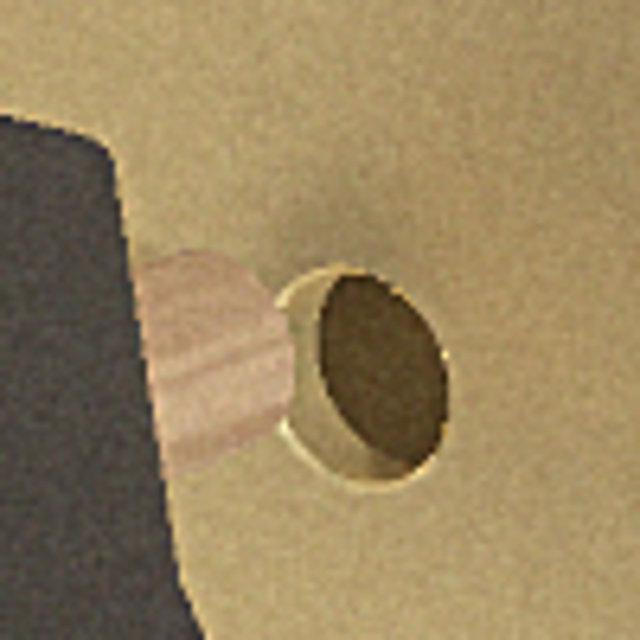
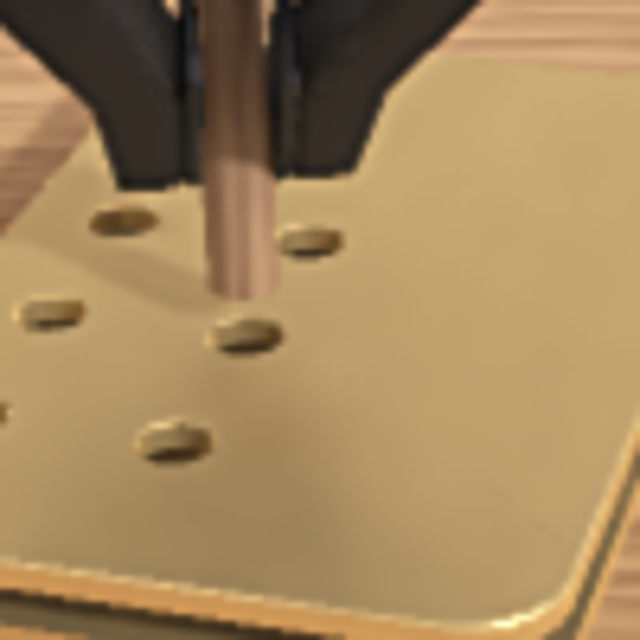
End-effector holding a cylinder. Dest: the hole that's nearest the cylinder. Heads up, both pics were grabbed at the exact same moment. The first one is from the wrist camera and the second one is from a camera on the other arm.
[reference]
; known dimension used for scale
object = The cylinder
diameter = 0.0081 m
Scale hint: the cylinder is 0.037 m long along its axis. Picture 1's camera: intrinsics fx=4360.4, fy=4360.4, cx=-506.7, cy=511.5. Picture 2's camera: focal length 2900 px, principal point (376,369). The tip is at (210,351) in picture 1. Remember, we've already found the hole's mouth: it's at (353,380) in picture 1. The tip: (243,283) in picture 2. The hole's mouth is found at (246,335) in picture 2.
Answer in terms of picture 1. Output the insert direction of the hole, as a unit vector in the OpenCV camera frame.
[0.73, -0.27, 0.63]
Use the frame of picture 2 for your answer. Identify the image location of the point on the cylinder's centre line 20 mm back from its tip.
(234,124)
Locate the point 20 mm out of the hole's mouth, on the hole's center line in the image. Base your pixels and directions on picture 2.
(237,178)
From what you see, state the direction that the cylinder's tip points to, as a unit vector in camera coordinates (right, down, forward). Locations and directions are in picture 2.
[0.03, 0.86, 0.50]
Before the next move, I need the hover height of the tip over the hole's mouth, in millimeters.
5
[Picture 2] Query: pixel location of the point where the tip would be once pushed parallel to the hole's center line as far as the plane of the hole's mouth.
(245,320)
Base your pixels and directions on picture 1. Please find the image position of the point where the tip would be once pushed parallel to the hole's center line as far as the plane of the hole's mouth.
(287,321)
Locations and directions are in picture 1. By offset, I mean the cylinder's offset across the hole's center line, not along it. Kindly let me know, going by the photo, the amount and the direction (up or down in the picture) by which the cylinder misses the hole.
Up, 3 mm
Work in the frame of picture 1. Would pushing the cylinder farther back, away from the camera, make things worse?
Yes
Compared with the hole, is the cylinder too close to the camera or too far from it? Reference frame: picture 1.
Too far
